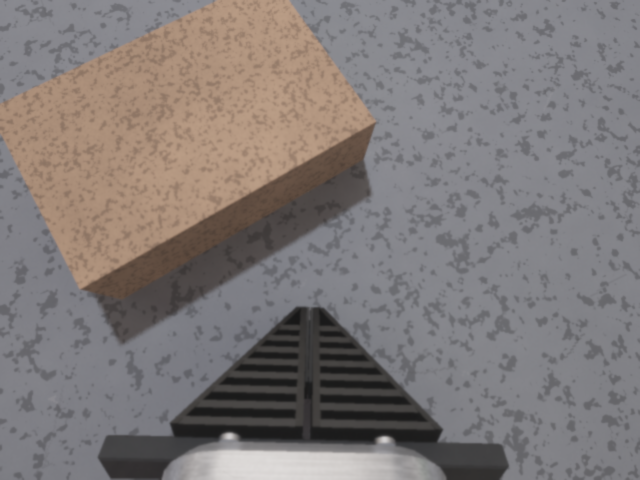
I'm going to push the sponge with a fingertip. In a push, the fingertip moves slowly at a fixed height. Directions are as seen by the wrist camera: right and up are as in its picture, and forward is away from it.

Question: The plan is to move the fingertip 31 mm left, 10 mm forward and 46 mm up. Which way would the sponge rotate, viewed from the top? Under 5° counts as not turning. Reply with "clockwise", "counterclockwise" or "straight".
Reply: straight
